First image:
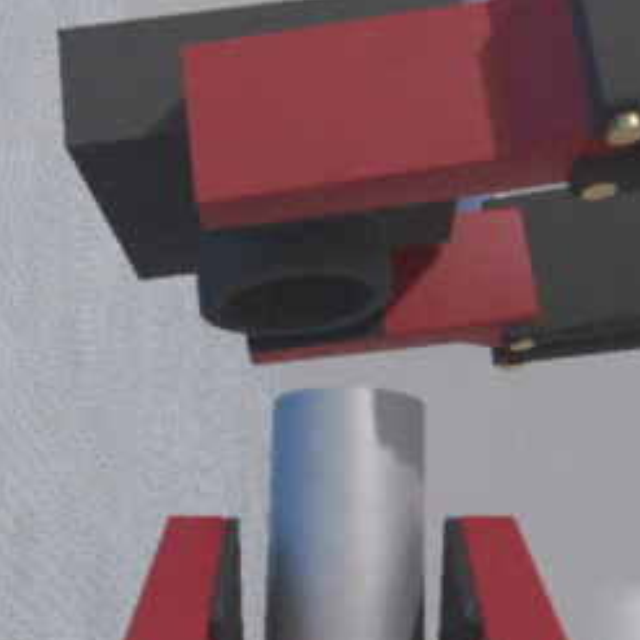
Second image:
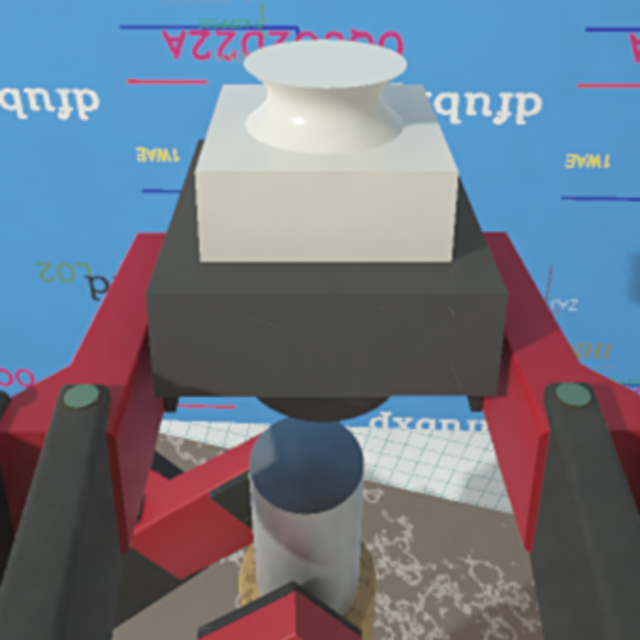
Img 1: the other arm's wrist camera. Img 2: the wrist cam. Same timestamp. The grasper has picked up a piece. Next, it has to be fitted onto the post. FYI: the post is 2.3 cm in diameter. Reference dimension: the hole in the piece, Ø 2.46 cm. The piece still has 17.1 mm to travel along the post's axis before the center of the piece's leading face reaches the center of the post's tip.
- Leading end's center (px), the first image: (297, 304)
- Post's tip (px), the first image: (349, 405)
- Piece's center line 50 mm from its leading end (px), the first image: (264, 28)
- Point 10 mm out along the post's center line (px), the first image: (350, 342)
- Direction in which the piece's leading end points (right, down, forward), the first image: [0.12, 0.96, -0.27]
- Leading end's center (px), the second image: (322, 367)
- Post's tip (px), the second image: (306, 461)
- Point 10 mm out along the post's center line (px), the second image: (306, 427)
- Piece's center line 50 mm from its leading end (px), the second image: (324, 132)
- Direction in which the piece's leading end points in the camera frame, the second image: [-0.01, 0.93, 0.38]
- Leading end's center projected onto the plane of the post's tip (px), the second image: (322, 425)
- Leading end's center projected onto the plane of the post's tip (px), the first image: (293, 409)

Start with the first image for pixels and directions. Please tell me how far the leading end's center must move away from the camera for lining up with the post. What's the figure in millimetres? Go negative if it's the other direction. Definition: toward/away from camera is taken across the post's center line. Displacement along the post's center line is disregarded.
-4

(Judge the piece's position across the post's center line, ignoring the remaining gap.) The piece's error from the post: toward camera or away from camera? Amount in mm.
Away from camera, 4 mm.

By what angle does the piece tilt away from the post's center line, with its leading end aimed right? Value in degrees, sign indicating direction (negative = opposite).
8

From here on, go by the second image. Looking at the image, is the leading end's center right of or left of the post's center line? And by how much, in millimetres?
Right, 3 mm

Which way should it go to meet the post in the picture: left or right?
Left
